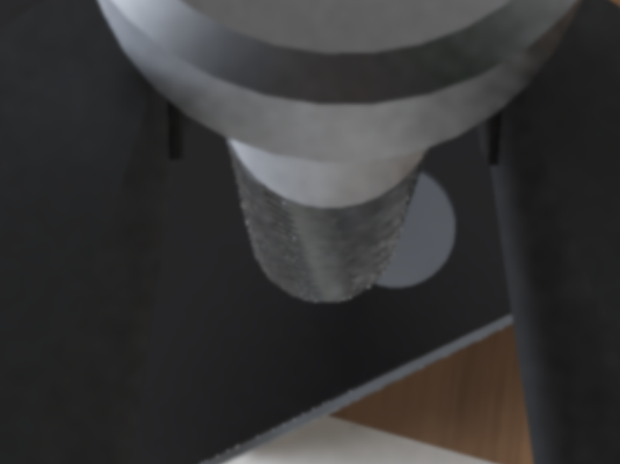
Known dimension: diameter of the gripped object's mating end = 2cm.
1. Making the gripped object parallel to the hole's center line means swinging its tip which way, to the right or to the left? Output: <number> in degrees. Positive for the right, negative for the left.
2
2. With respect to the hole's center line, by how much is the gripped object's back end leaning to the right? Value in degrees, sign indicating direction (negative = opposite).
2
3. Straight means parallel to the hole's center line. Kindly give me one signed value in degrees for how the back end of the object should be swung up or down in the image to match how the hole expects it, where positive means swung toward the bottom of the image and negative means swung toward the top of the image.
+3°
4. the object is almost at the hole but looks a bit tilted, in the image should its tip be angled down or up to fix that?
its tip should be angled up.
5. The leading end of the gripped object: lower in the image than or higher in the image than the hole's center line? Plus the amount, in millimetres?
lower, 7 mm
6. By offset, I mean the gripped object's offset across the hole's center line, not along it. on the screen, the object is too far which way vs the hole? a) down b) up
a
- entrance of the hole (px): (395, 223)
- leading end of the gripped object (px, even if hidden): (324, 227)
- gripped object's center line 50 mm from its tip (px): (328, 137)
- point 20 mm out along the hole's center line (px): (397, 206)
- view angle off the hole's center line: 7 degrees
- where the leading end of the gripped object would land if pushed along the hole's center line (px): (333, 267)
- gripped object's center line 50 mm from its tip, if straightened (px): (310, 162)
